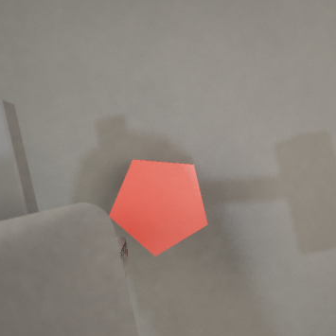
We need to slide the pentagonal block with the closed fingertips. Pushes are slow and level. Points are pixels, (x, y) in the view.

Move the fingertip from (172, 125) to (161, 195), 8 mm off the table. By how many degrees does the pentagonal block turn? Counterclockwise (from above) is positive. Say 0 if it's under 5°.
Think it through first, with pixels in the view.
In the view, it goes mostly down.
The center of mass is at (161, 198).
The push's line passes through the center of mass.
Pushing down, through the center of mass, slides it with almost no turn.
Answer: 0
